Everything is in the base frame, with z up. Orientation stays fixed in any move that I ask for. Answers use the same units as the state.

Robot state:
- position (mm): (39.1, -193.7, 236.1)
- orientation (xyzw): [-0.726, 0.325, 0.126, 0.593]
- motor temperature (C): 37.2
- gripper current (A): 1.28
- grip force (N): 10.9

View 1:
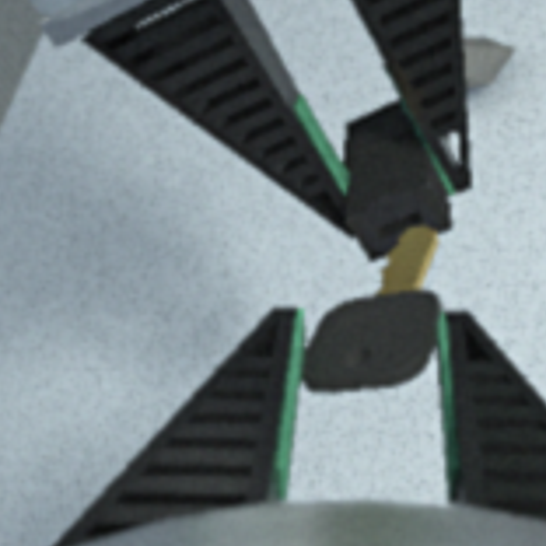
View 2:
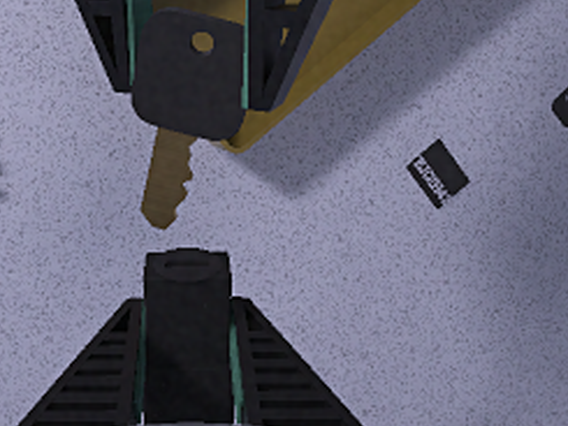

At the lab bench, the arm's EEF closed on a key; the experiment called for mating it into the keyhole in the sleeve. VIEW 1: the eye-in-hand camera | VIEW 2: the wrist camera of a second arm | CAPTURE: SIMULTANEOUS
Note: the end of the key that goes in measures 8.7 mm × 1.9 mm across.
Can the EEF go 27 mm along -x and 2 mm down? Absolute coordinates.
(12.1, -193.7, 234.1)
